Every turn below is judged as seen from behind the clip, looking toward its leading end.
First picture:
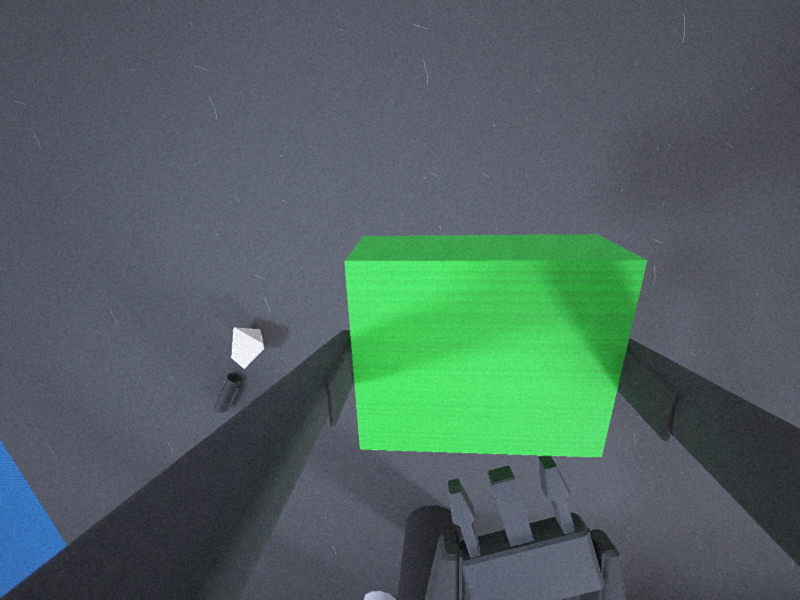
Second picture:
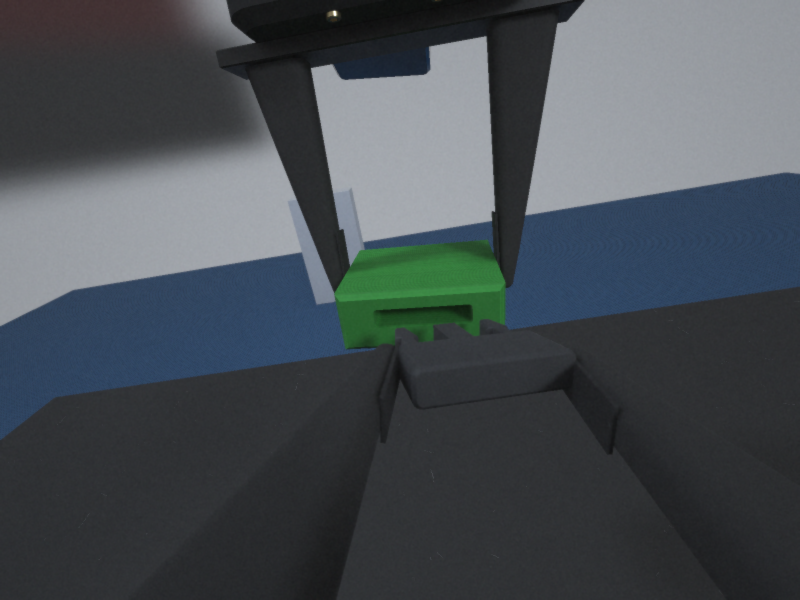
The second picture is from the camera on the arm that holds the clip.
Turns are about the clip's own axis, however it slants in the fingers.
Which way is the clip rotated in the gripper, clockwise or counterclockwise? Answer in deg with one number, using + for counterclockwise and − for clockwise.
3

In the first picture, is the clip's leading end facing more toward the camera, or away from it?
Toward

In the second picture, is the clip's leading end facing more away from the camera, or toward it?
Away
